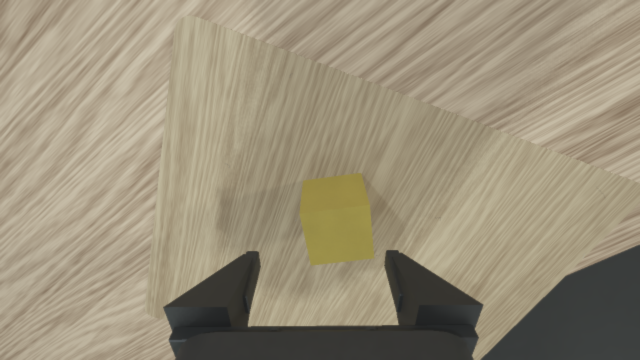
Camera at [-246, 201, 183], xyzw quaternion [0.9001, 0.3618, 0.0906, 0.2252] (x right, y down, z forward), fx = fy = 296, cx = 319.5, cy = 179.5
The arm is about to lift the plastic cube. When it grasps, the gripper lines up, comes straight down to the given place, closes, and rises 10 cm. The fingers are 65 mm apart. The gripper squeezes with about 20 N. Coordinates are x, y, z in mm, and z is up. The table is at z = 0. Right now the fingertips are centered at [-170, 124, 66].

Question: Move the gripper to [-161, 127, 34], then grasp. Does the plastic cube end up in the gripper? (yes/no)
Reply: yes

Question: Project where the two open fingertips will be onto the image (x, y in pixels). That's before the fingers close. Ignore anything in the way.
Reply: [283, 227] and [388, 226]

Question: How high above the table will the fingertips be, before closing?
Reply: 34 mm

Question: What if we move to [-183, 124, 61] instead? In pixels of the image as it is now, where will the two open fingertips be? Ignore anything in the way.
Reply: [241, 238] and [366, 237]

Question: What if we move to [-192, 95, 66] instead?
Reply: [193, 266] and [316, 264]

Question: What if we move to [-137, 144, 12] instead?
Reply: [329, 211] and [422, 211]

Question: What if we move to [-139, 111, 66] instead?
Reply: [288, 299] and [402, 298]

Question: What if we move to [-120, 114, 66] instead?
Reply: [316, 312] and [427, 311]

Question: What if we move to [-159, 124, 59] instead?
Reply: [277, 259] and [394, 258]

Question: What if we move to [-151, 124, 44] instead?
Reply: [291, 249] and [398, 248]

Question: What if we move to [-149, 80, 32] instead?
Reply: [252, 275] and [346, 274]
